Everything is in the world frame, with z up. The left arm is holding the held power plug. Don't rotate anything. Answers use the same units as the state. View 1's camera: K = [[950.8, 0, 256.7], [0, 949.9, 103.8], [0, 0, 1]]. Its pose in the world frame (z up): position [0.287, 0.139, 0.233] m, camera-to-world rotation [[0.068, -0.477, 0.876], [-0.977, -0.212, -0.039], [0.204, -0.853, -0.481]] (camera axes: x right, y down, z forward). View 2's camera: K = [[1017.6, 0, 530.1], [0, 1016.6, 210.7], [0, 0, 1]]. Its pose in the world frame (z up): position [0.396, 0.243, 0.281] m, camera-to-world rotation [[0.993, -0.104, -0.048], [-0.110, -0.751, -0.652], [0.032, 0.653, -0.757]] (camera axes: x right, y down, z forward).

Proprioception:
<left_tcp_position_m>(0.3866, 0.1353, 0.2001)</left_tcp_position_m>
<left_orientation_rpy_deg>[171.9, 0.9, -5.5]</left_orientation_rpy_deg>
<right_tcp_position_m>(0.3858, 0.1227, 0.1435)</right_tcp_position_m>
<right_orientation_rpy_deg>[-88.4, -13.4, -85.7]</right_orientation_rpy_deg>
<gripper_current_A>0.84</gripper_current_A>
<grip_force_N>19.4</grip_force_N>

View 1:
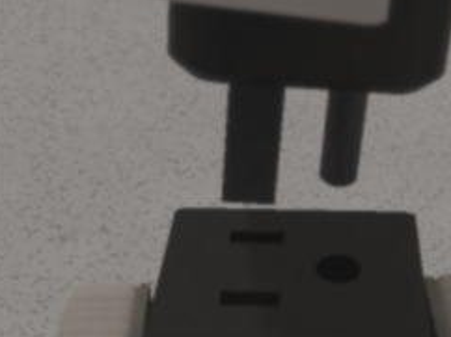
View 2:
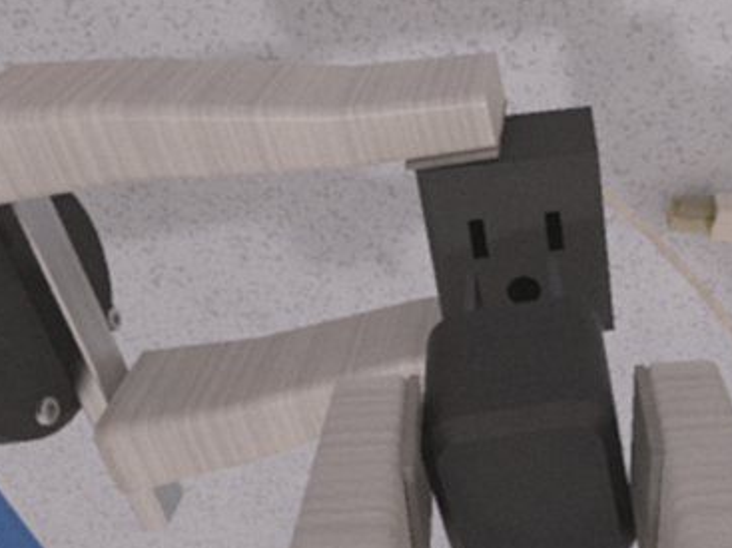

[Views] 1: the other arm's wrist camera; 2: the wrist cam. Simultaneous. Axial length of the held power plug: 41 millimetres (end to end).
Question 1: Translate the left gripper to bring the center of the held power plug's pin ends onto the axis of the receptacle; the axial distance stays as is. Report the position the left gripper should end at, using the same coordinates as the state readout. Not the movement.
(0.3864, 0.1351, 0.2002)
